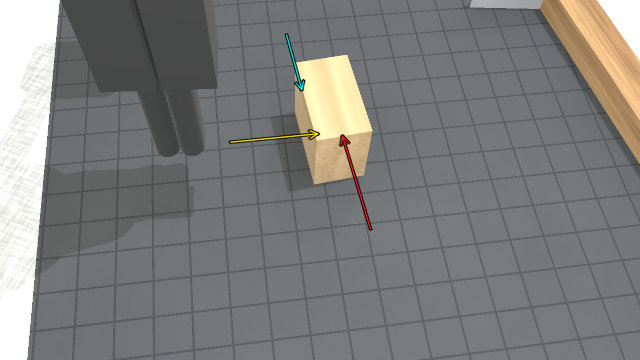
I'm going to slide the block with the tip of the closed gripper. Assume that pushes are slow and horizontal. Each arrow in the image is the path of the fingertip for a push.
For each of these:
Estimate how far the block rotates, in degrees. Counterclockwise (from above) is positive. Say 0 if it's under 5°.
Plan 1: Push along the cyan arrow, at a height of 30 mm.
13
